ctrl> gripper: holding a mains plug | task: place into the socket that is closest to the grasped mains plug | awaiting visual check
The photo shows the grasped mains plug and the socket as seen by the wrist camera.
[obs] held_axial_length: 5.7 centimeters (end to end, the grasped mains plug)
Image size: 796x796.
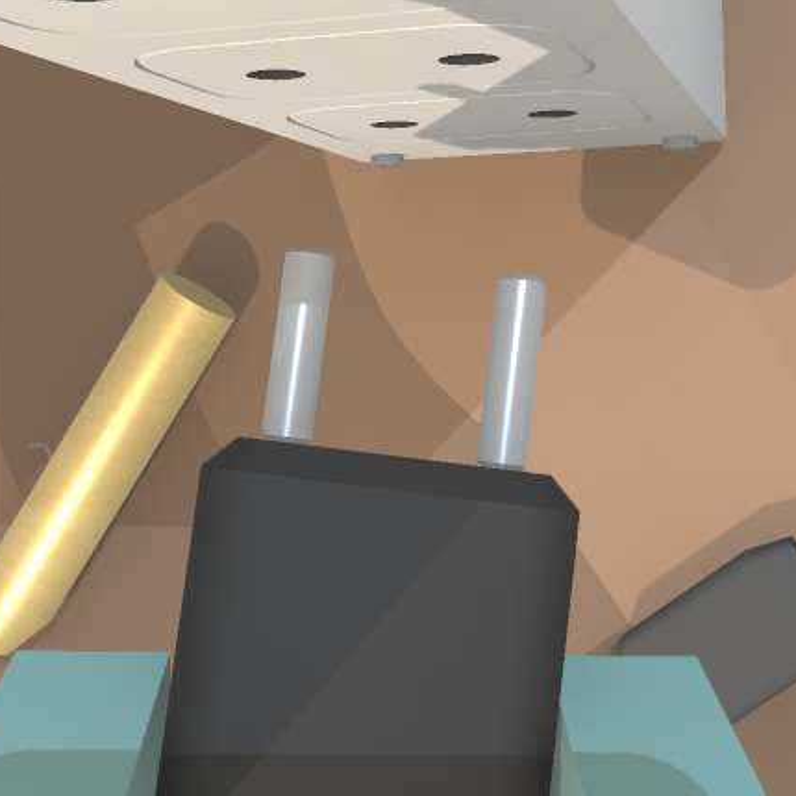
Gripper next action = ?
Swing the mains plug's rear end 8° to the right and 4° away from the viewer, pivoting on its tip. Roll it 19° anticlockwise, as seen from its rear end. Shift the mains plug 3.8 mm to the left and 5.5 mm away from the viewer. Then guide it straight in.
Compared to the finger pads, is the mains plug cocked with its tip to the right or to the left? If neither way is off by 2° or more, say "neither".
right
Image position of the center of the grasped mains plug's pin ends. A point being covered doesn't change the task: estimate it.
(417, 263)
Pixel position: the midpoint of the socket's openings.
(370, 67)
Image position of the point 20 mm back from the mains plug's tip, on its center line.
(389, 488)
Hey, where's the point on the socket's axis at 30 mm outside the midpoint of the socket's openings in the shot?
(378, 389)
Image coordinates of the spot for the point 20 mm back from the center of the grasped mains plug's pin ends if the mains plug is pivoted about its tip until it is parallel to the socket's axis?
(422, 489)
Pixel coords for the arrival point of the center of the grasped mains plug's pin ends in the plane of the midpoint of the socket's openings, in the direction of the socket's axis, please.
(411, 55)
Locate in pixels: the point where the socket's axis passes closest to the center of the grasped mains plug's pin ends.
(375, 267)
